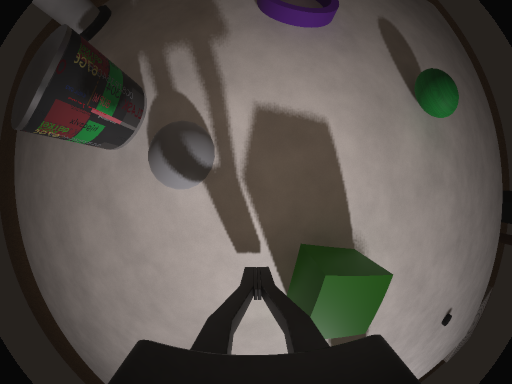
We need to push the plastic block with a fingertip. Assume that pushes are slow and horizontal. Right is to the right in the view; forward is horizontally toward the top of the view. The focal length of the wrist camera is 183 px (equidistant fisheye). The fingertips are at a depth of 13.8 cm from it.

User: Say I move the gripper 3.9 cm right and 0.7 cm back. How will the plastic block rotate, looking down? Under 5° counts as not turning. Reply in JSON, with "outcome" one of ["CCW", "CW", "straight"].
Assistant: {"outcome": "straight"}

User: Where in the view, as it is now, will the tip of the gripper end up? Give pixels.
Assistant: (303, 276)

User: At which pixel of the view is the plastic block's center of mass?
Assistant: (333, 289)

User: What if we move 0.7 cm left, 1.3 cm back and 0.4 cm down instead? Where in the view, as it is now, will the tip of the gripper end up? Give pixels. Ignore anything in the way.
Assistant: (248, 283)
